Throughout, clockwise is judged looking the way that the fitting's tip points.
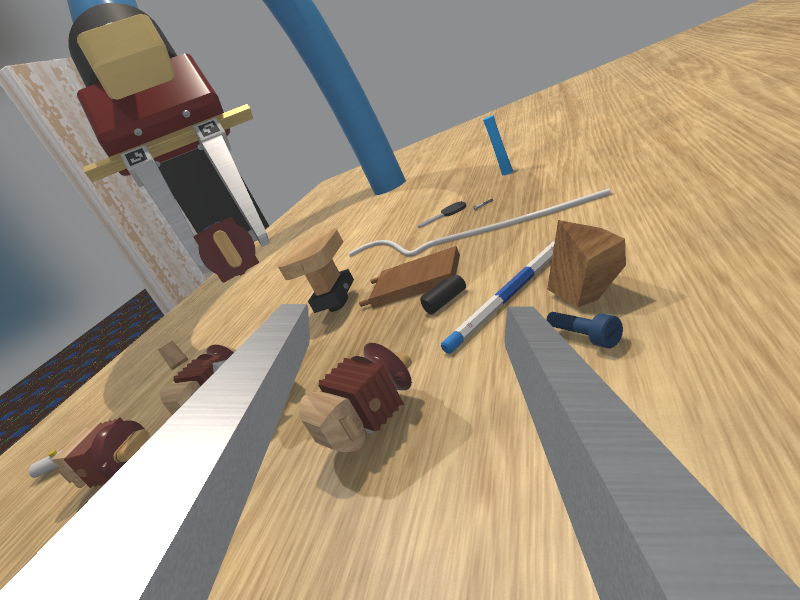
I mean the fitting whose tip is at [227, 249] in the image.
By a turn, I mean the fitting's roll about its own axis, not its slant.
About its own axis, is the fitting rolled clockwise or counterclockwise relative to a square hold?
Clockwise
